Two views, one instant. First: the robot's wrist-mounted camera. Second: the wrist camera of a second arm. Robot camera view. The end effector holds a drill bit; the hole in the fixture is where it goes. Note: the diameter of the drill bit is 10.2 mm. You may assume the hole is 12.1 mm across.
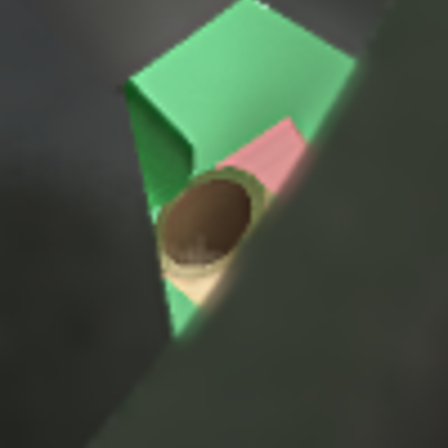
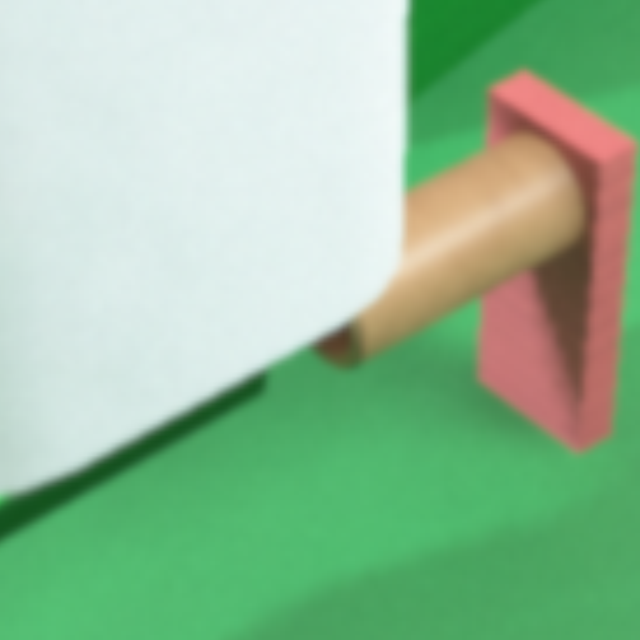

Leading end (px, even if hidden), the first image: (160, 175)
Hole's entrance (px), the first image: (206, 222)
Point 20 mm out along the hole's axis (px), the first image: (124, 142)
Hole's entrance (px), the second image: (320, 312)
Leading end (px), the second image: (246, 355)
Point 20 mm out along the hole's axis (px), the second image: (190, 384)
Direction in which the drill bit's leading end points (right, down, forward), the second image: [0.76, -0.46, 0.45]
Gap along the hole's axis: 11.5 mm
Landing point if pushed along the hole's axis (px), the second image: (320, 315)
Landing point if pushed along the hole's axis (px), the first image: (205, 219)
